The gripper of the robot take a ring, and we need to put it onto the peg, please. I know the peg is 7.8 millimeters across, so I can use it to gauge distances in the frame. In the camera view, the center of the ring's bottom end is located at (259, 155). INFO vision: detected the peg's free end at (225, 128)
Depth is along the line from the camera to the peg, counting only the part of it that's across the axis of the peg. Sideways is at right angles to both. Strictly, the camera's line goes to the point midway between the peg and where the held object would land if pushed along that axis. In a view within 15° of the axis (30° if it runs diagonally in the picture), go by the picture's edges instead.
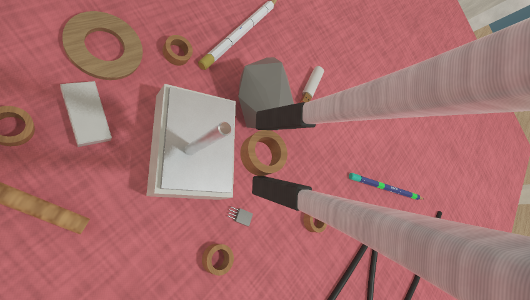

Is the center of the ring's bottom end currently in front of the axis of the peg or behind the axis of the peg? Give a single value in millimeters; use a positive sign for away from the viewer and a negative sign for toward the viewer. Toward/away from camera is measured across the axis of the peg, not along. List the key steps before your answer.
Leading end at (259, 155), peg at (225, 128)
Gap along the axis ≈ 11.3 mm
Pushed straight on, it lands at (248, 159)
Its miss has a component of 7.6 px away from the viewer
Scale that way ≈ 1.58 px/mm
Offset = 7.6 / 1.58 = 4.8 mm
Final answer: 4.8

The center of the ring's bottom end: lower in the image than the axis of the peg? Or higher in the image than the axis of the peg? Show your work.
Leading end at (259, 155), peg at (225, 128)
Gap along the axis ≈ 11.3 mm
Pushed straight on, it lands at (248, 159)
Its miss has a component of 38.0 px toward the bottom of the picture
Scale that way ≈ 1.84 px/mm
Offset = 38.0 / 1.84 = 20.7 mm
Final answer: lower

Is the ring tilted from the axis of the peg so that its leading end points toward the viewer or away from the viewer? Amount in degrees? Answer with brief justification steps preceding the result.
Leading end at (259, 155)
10 mm back along its center line: (268, 150)
If it were straight, that would be at (270, 151)
The difference has a component of 1.2 px toward the viewer
At about 1.65 px/mm, that's 1.2 / 1.65 = 0.7 mm
Its rear end leans asin(0.7 / 10) = 4° that way, so its leading end points away from the viewer
Final answer: away, 4°

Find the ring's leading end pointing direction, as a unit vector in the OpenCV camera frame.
[-0.46, 0.23, 0.86]

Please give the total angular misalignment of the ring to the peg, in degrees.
5°
